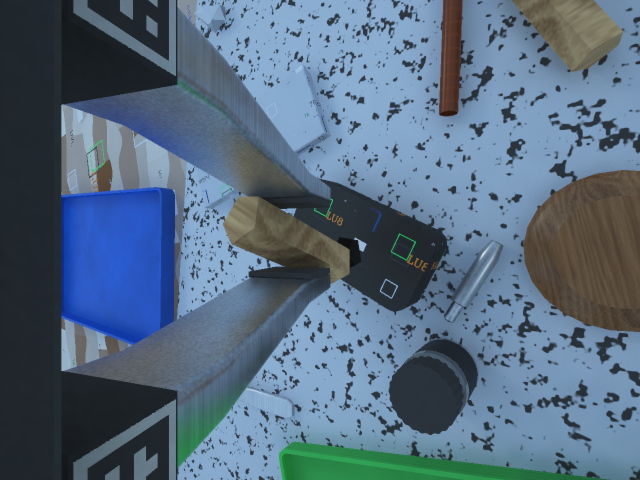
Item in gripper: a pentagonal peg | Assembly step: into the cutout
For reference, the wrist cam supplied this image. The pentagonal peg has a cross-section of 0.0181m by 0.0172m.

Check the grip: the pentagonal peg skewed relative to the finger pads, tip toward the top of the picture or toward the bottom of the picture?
down
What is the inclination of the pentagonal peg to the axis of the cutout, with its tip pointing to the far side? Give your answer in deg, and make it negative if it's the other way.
-4
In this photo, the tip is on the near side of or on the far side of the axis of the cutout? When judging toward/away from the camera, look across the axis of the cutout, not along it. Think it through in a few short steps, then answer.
Tip at (334, 264), cutout at (346, 253)
Gap along the axis ≈ 30.2 mm
Pushed straight in, it lands at (365, 260)
Its miss has a component of 17.5 px to the near side
Scale that way ≈ 1.71 px/mm
Offset = 17.5 / 1.71 = 10.2 mm
Answer: near side
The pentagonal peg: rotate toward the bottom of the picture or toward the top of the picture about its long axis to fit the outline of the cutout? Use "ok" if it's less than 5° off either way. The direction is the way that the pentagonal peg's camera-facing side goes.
ok
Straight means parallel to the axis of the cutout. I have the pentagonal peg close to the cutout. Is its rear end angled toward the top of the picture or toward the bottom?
Top
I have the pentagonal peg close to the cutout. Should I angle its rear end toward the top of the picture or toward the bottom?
Bottom
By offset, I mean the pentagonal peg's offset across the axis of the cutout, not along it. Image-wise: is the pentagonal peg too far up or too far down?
Too far down
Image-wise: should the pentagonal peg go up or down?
Up
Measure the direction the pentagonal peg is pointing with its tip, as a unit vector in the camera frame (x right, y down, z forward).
[0.62, 0.34, 0.71]
